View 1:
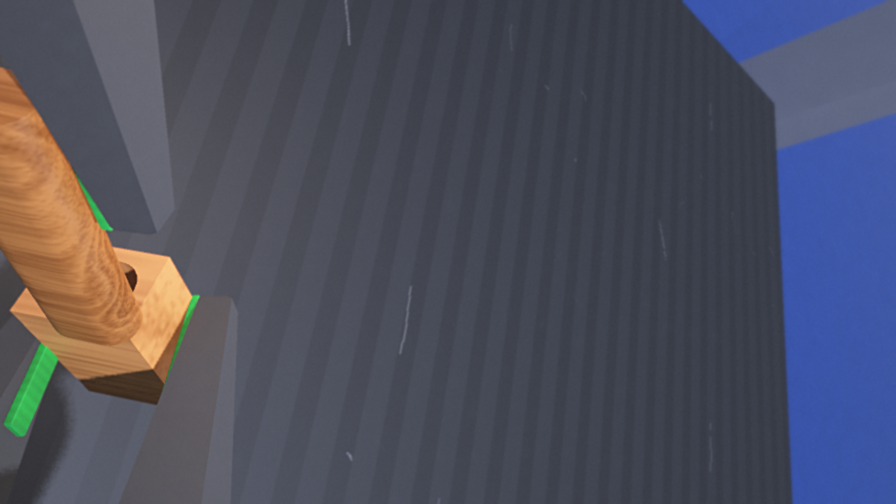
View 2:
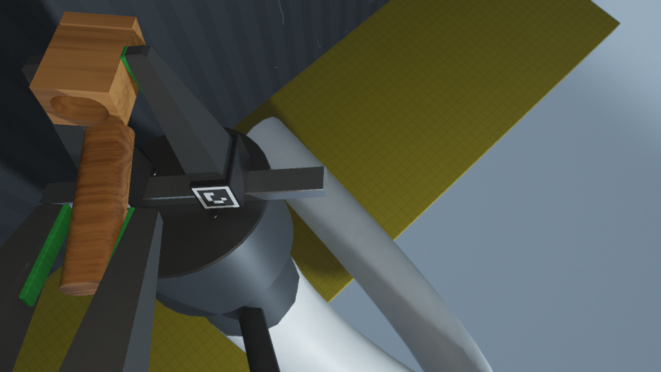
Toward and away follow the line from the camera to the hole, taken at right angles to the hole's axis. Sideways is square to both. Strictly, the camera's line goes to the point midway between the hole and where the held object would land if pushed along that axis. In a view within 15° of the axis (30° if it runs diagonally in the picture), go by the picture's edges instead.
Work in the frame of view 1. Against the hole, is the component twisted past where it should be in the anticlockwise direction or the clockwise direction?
anticlockwise
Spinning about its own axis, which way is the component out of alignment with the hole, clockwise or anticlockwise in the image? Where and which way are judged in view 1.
It's out anticlockwise.
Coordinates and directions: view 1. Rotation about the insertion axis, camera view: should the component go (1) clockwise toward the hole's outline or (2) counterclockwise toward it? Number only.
1
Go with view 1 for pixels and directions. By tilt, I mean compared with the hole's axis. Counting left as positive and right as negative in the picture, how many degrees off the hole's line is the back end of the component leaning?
-5.1°
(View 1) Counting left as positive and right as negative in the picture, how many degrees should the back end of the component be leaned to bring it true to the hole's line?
5.1°
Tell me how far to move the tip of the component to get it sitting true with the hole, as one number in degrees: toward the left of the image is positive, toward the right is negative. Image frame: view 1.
-5.1°
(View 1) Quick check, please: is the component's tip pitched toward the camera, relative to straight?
No
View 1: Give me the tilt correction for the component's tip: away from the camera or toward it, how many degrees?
Toward the camera, 7.6°
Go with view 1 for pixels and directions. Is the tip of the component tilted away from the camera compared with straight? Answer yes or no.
yes
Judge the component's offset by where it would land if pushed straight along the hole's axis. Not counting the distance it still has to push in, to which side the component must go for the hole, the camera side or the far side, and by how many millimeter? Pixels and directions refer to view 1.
To the far side, 10.7 mm.
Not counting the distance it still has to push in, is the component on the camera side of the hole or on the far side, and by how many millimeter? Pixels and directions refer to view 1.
On the camera side, 10.7 mm.
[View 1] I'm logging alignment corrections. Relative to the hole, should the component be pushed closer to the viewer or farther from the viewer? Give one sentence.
It should be pushed farther from the viewer.
